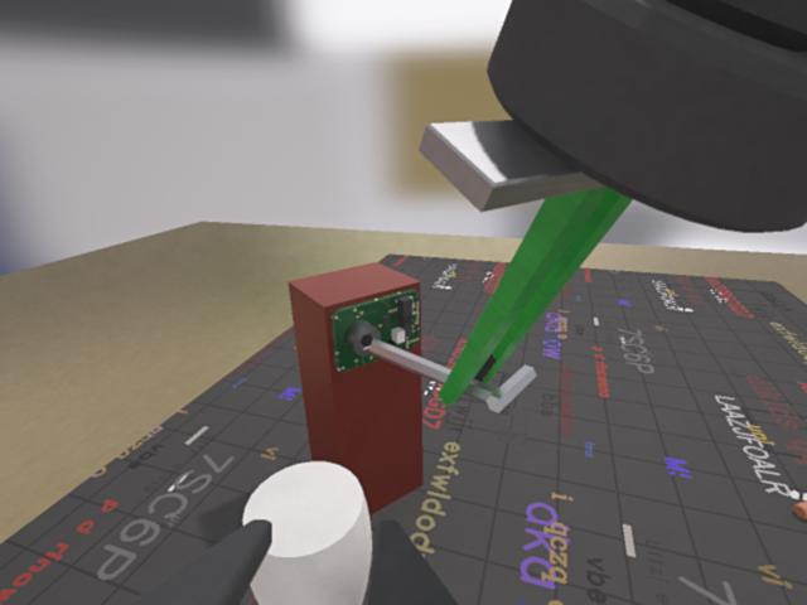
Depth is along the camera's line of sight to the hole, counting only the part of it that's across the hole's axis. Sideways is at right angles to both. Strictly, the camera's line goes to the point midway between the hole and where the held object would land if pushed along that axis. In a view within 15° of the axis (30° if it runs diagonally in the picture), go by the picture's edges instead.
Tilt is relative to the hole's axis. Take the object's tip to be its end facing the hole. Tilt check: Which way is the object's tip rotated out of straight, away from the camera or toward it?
The tip is rotated 9.4° toward the camera.
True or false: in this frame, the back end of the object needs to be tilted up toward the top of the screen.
False
